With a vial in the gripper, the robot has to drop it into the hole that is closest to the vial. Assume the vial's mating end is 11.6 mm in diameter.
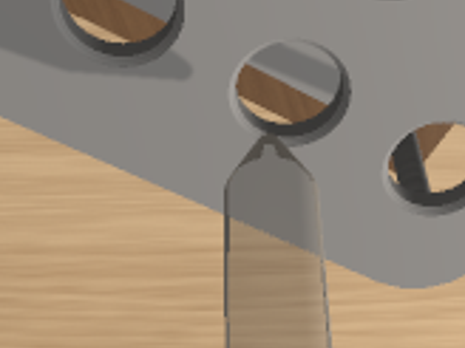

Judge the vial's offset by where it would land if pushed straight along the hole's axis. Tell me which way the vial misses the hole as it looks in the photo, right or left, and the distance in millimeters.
Left, 3 millimeters

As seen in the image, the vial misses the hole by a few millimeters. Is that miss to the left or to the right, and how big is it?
To the left, 3 mm

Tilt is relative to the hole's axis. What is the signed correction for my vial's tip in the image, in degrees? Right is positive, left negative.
-2°

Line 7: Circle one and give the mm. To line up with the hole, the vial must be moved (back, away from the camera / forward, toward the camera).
Forward, toward the camera, 1 mm

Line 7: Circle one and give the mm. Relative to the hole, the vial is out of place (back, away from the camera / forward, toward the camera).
Back, away from the camera, 1 mm

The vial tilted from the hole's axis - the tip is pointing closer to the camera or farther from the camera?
closer

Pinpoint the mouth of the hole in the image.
(290, 94)

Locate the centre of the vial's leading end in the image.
(268, 142)

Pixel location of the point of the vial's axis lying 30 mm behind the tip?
(276, 309)

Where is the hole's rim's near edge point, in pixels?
(284, 45)

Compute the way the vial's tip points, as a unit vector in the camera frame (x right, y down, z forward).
[-0.07, -0.77, 0.63]

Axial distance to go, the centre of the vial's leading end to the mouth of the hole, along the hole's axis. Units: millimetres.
9 mm

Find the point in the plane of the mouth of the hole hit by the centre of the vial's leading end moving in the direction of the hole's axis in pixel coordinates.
(264, 105)

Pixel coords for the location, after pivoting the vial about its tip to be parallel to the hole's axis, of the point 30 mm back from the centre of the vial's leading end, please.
(285, 297)
